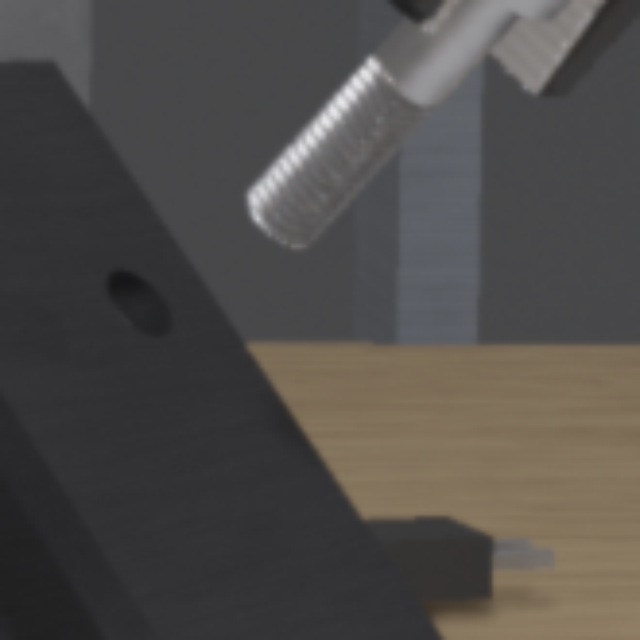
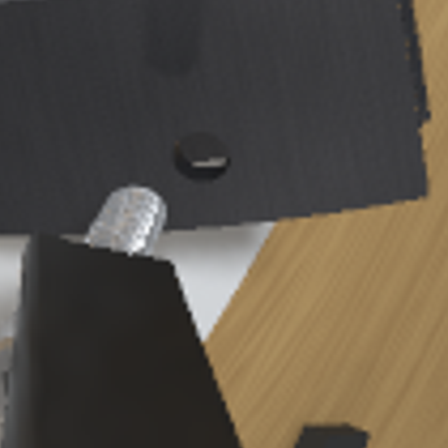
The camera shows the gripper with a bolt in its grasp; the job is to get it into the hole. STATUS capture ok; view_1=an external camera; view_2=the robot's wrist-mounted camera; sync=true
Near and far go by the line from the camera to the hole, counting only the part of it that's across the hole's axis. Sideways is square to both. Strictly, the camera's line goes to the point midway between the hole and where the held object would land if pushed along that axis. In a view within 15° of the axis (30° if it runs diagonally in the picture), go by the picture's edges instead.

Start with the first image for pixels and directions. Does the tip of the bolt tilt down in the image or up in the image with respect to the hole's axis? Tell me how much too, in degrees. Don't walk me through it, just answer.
Down, 3°
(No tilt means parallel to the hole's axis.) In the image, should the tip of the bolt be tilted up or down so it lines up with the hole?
up
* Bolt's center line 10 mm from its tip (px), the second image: (118, 244)
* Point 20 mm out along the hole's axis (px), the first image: (266, 179)
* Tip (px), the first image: (278, 218)
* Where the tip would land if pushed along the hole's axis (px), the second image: (167, 147)
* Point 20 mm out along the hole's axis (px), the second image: (174, 223)
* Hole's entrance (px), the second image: (201, 157)
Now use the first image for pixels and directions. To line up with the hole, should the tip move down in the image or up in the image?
Up
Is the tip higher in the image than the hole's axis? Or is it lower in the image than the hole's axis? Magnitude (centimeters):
Lower, 0.35 cm
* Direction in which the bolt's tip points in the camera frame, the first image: [-0.55, 0.65, 0.52]
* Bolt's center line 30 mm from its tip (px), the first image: (470, 9)
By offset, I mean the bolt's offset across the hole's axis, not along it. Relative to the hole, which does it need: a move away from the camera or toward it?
away
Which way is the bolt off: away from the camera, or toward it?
toward
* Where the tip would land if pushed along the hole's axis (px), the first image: (150, 342)
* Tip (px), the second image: (136, 210)
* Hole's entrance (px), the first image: (139, 303)
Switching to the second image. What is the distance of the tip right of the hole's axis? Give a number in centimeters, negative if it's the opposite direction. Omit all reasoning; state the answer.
-0.51
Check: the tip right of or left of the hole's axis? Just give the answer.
Left
